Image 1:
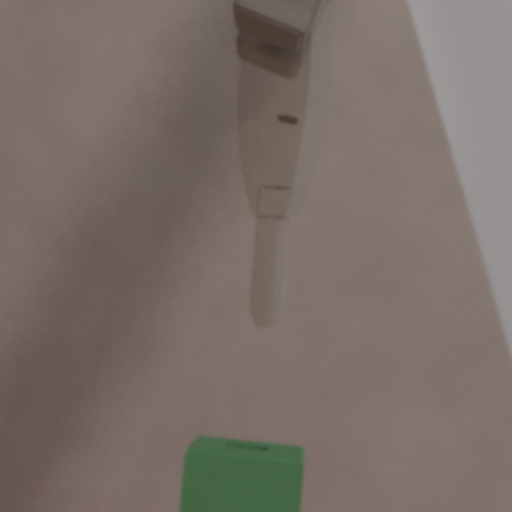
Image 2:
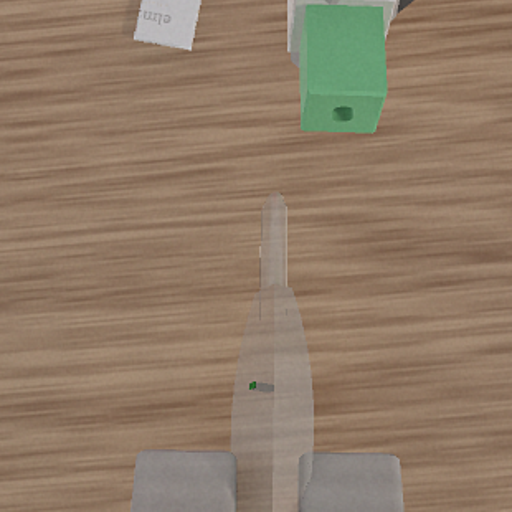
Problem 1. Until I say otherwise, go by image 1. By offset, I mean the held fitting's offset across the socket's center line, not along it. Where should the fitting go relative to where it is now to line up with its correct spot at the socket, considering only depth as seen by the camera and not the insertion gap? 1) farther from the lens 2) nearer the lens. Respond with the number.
2

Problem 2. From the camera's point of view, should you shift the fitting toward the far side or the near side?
The near side

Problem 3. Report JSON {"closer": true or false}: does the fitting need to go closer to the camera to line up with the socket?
{"closer": true}
